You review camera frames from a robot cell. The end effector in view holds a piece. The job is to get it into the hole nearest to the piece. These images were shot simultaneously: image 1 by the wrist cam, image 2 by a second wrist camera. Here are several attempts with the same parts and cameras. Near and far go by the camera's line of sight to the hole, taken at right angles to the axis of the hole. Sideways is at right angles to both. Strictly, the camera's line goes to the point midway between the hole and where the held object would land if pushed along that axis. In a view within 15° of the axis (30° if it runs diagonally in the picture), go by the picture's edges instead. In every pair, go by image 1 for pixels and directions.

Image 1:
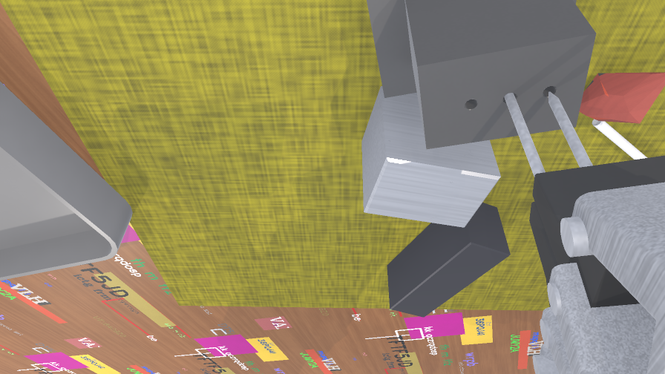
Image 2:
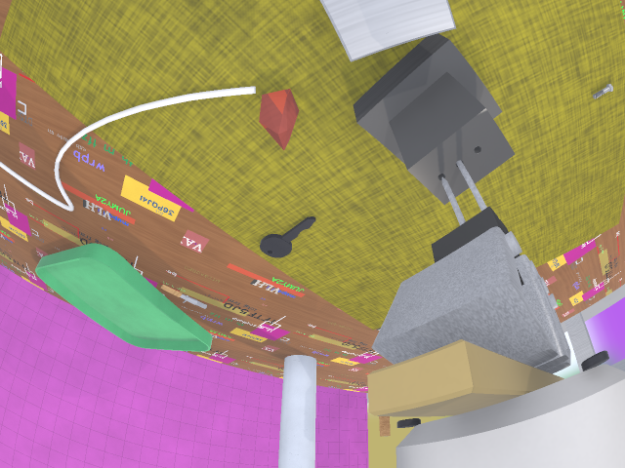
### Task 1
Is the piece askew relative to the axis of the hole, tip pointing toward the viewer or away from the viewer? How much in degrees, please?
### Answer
0 deg
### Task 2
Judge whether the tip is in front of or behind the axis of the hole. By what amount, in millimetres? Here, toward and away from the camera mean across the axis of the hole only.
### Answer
0 mm
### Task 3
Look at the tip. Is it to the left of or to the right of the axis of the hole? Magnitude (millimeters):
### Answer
0 mm
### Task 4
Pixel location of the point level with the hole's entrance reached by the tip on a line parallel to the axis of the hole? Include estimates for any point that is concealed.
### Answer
(549, 91)
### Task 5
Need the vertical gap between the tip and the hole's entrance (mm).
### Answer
0 mm

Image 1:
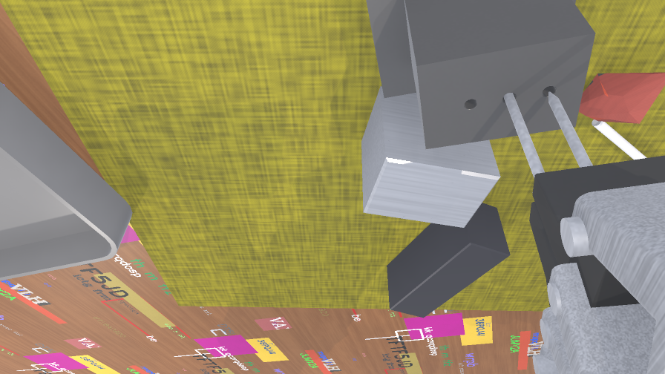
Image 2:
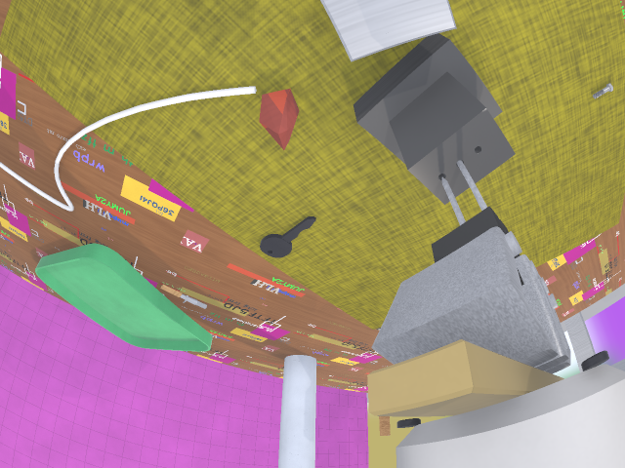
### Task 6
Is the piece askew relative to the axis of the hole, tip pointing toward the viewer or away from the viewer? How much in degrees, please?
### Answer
0 deg
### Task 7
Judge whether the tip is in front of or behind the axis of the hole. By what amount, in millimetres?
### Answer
0 mm
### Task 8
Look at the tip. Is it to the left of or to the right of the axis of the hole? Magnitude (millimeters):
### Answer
0 mm
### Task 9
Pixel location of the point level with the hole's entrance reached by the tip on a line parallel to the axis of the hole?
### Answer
(549, 91)
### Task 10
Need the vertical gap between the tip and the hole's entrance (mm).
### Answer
0 mm

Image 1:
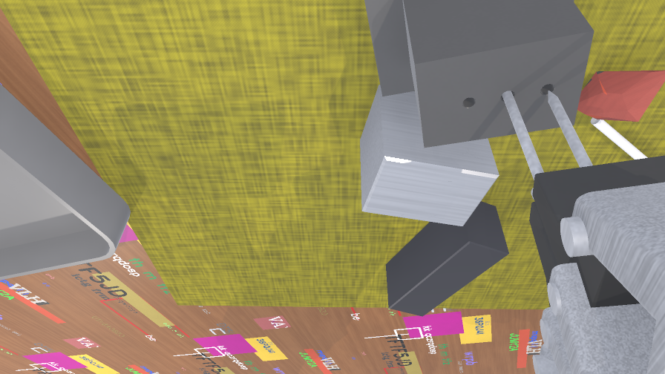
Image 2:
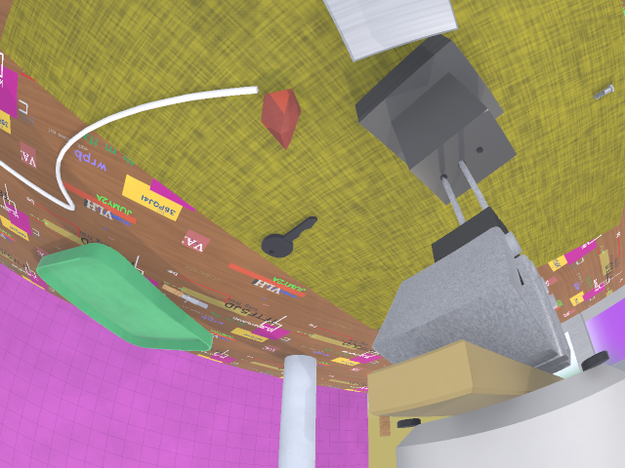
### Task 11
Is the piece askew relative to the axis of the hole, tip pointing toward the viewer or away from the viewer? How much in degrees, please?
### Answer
0 deg
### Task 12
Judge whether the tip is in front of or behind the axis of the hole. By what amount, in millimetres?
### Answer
0 mm
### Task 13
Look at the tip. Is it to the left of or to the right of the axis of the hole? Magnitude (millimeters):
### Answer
0 mm
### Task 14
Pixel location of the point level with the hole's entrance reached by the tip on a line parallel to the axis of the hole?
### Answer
(548, 90)
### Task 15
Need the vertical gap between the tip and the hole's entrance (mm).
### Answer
0 mm
